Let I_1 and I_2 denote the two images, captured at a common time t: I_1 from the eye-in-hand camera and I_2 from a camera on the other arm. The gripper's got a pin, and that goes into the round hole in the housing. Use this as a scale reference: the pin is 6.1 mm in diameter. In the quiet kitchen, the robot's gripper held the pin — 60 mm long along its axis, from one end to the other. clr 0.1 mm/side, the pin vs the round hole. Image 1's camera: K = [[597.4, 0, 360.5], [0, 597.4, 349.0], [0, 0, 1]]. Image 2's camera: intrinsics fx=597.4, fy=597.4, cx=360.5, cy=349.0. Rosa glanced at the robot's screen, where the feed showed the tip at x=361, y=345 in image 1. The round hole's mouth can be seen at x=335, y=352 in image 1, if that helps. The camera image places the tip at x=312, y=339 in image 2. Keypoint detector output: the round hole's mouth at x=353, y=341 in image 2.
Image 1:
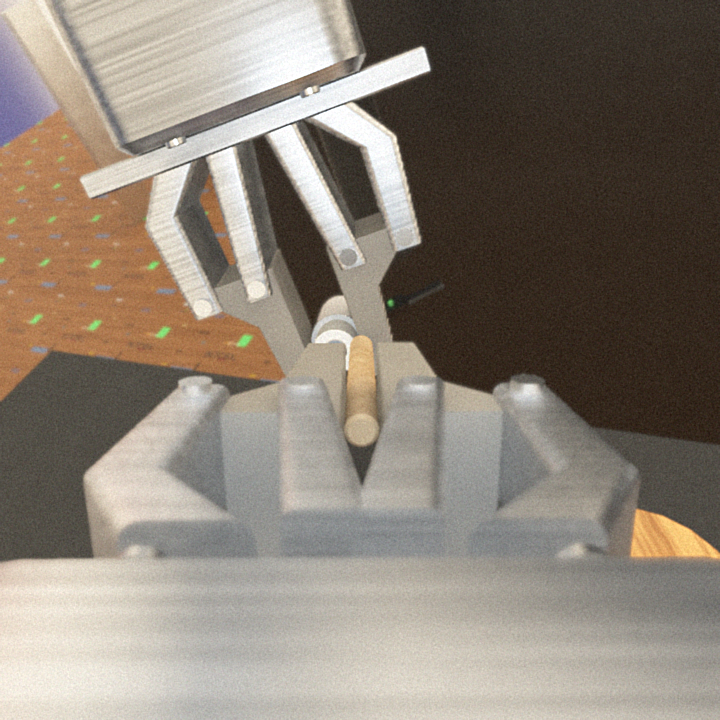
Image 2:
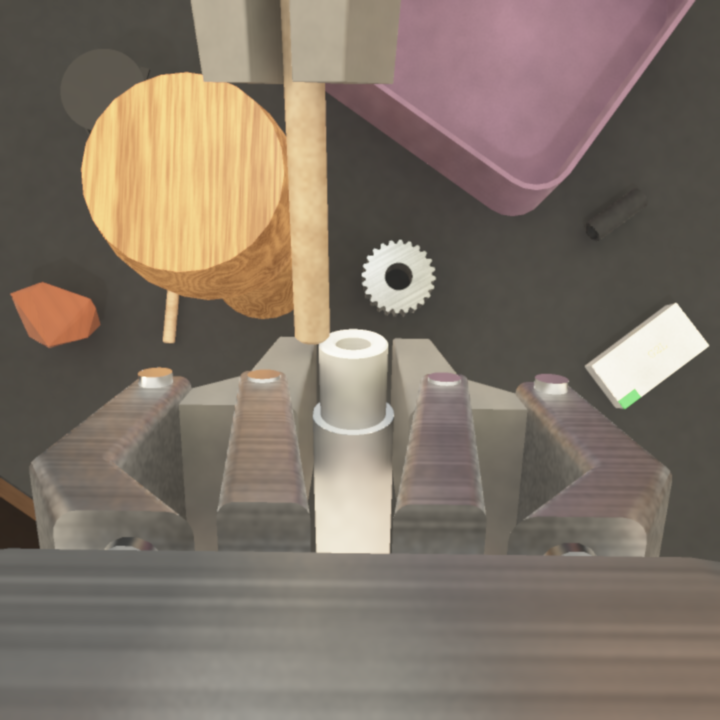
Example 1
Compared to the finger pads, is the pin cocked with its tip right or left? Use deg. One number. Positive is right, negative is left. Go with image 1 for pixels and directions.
0
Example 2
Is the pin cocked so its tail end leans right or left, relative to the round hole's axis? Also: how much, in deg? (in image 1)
0°
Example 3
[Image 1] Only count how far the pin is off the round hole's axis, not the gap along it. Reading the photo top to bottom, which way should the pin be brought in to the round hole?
Toward the bottom
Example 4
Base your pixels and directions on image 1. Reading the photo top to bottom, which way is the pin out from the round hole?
Toward the top
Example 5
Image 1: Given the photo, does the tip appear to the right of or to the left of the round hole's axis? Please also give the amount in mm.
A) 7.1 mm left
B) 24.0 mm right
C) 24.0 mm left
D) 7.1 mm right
D
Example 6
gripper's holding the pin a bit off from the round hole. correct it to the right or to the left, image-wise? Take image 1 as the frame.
to the left
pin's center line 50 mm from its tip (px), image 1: x=361, y=412
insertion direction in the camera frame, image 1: [0.01, -0.25, 0.97]
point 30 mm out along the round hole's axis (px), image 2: x=353, y=166
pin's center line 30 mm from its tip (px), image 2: x=307, y=164
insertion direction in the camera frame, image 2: [-0.01, 0.91, 0.41]
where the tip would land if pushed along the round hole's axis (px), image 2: x=312, y=340
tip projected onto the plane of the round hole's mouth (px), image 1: x=361, y=345
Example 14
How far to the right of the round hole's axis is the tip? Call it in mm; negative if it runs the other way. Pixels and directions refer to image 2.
-7.2
